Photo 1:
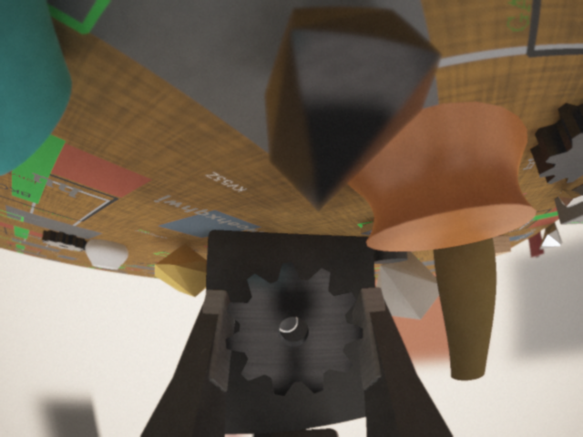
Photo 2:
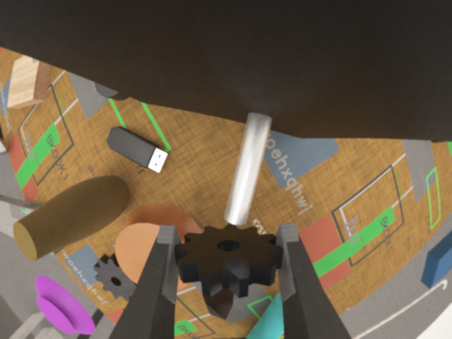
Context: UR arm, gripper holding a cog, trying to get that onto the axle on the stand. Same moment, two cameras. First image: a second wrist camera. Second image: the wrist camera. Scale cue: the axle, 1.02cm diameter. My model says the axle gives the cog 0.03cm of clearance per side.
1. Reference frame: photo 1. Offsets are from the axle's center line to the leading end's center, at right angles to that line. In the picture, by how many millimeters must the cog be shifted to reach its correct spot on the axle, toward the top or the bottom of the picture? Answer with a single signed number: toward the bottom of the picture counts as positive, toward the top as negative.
-2 mm

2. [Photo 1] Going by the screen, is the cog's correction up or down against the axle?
The correction is up on the screen.

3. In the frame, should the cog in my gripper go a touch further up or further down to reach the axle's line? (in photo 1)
up

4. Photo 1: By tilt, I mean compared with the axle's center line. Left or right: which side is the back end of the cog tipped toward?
Left

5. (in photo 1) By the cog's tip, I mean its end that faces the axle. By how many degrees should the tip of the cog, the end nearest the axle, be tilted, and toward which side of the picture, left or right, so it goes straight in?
14° to the left

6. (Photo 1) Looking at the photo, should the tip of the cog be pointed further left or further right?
It should be pointed further left.
